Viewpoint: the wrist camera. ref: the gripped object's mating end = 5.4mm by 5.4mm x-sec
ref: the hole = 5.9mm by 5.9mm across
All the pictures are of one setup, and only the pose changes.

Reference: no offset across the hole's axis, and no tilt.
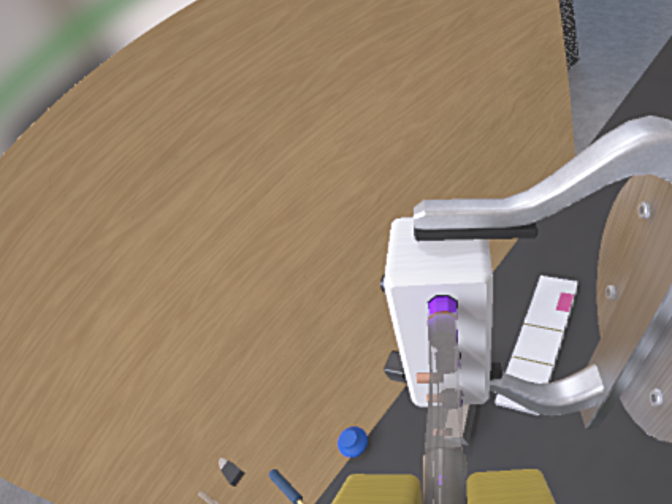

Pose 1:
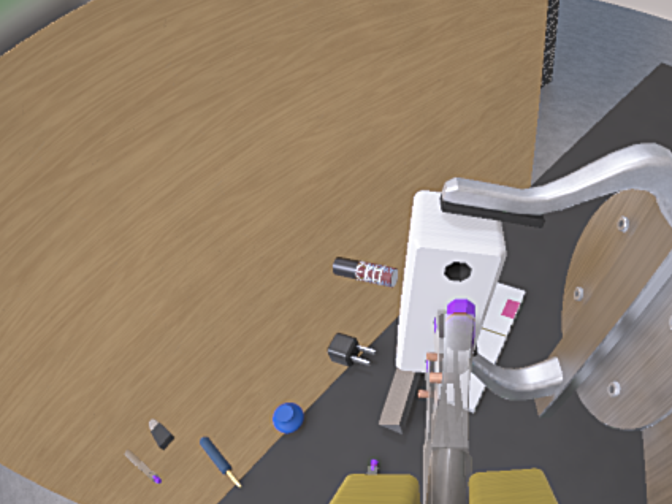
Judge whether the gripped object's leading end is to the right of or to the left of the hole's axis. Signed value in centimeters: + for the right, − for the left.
0.05
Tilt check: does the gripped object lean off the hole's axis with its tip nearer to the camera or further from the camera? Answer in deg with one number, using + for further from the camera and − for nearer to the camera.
0.8

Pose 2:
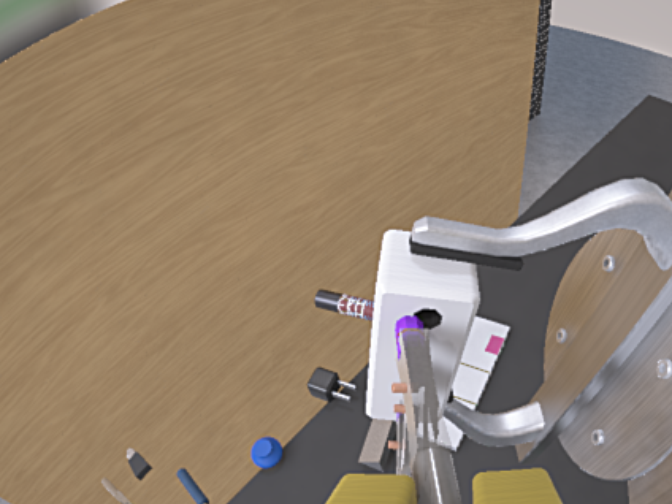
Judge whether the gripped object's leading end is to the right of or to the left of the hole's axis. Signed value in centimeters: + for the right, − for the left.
-0.38
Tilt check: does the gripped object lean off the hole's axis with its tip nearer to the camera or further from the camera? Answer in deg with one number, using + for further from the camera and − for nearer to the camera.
3.8

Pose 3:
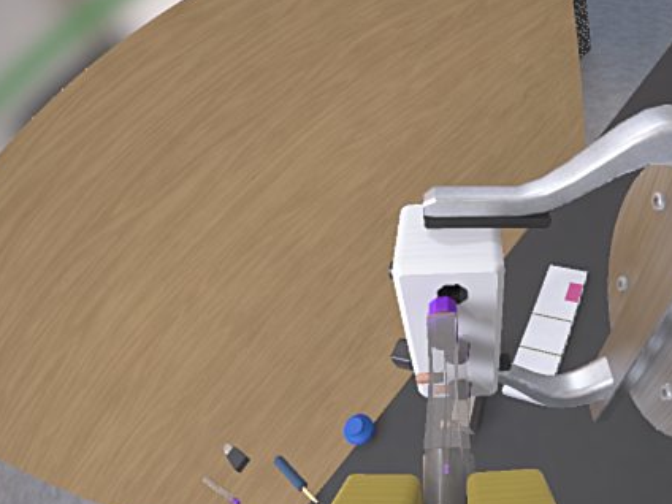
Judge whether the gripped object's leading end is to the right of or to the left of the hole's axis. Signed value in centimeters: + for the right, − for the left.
-0.18
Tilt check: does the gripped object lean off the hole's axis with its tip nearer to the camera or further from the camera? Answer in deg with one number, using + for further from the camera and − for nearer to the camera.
1.6

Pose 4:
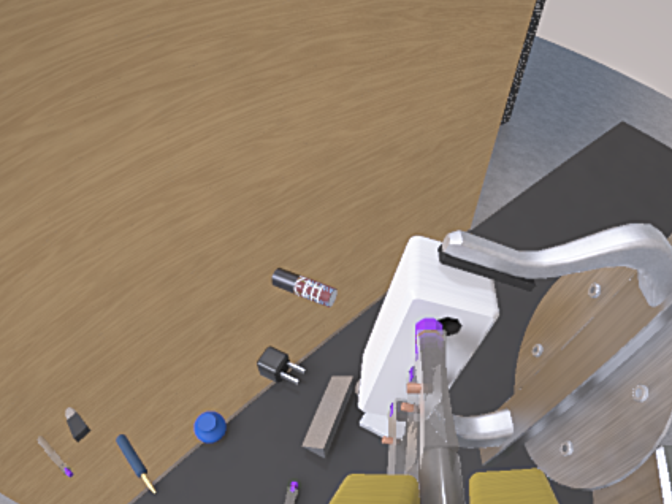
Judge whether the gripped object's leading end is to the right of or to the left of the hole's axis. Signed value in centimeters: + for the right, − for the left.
-0.41
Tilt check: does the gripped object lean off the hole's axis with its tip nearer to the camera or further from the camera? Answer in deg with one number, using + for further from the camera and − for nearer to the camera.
5.8

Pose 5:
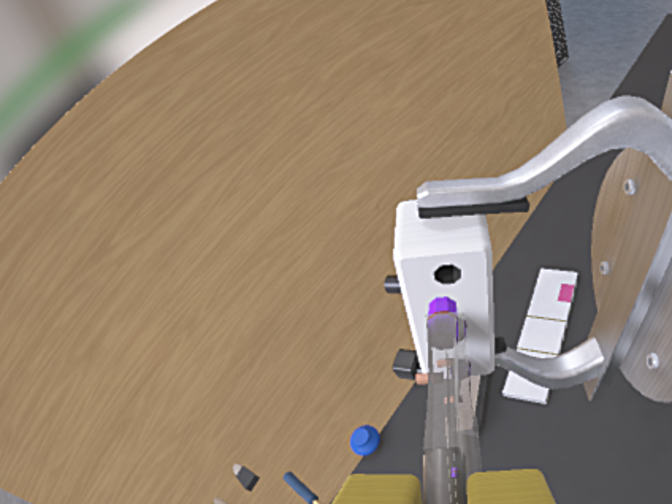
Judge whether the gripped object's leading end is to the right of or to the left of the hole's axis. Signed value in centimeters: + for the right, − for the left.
-0.13
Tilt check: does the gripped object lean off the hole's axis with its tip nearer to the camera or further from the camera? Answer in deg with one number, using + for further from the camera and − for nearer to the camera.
-0.6

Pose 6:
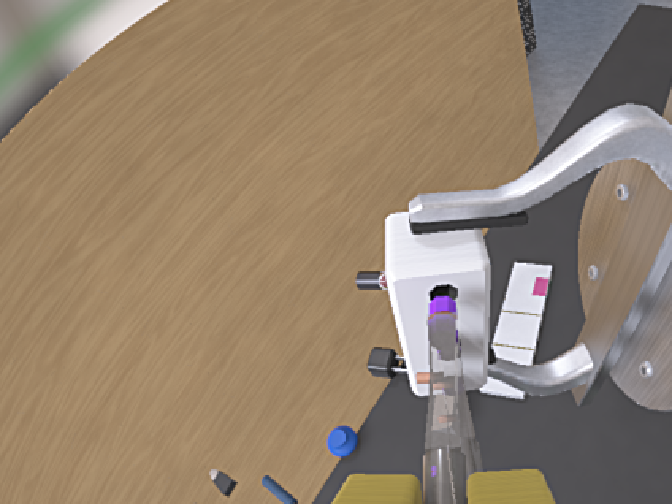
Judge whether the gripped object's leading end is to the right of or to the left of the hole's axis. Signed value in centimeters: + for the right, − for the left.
-0.04
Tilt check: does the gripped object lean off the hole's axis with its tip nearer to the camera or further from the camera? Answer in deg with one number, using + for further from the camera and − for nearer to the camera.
1.4

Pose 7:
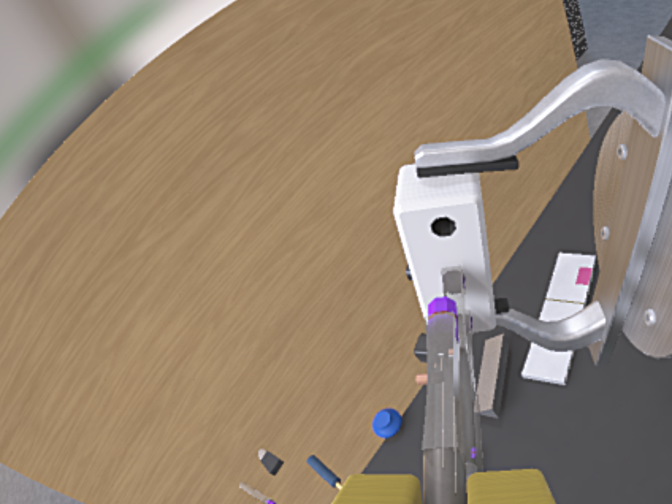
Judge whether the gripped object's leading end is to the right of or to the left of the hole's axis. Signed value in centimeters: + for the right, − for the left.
-0.02
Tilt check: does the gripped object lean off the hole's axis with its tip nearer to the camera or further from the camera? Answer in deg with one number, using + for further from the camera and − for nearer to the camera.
-0.2
